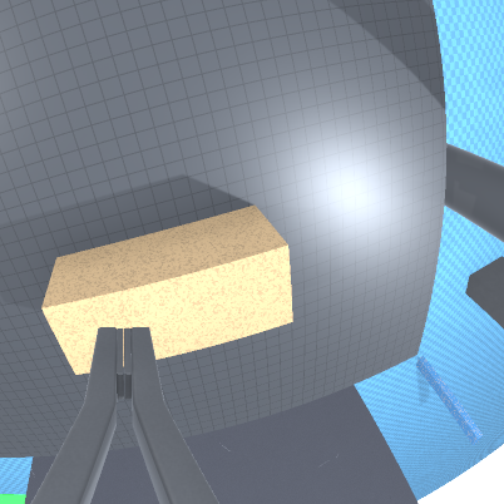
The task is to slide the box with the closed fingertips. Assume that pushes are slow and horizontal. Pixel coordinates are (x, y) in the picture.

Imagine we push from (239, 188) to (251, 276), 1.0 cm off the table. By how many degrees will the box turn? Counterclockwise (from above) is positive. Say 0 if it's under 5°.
-33
